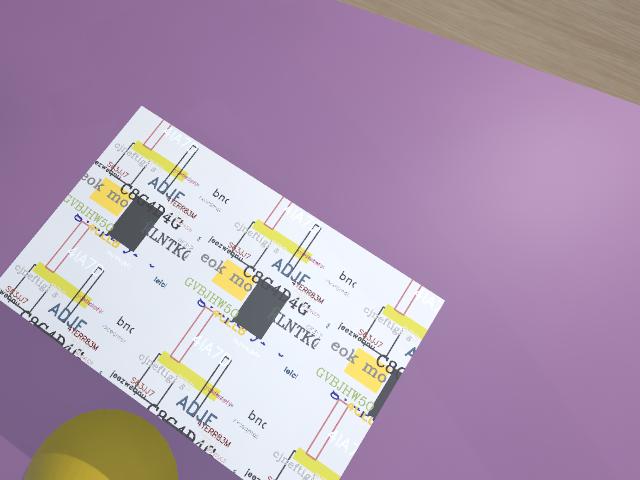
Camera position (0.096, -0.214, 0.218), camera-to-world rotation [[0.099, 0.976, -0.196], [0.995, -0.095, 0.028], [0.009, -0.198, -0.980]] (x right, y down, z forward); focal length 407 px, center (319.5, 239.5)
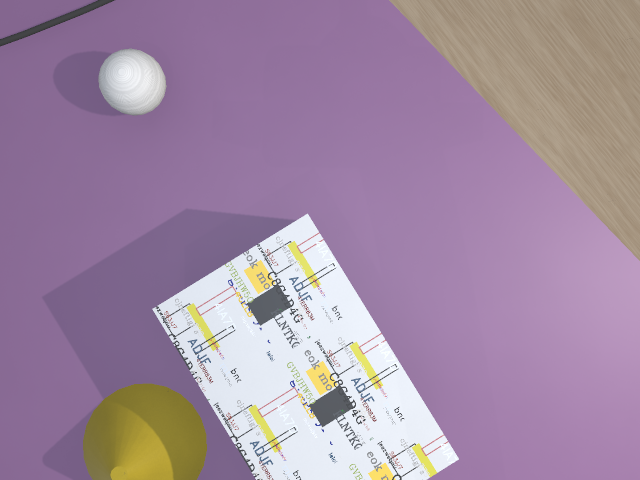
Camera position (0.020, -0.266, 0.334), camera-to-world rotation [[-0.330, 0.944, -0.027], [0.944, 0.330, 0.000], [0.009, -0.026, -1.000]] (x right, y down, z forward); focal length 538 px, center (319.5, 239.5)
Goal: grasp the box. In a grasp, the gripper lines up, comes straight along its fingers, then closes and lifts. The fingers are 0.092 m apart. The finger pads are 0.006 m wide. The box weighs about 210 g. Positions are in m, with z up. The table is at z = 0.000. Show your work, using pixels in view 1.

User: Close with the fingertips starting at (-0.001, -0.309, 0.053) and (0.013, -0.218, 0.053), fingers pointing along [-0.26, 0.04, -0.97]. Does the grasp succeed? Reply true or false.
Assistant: Open fingertips: (77, 119) and (287, 131)
Their height above the table: 0.053 m
Way in: clear.
The fingers overlap it by 0.014 m from their tips.
They meet a corner or a slope.
That's too steep for friction to hold.
Answer: false
